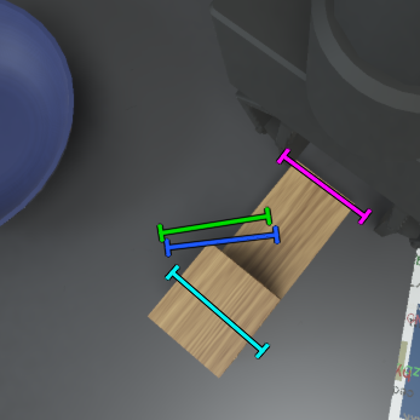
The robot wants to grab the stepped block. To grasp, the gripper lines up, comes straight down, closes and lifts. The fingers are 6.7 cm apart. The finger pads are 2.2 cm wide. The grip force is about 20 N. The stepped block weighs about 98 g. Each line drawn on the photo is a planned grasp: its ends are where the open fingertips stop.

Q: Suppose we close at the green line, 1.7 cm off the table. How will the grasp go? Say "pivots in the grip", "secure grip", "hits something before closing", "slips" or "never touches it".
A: never touches it
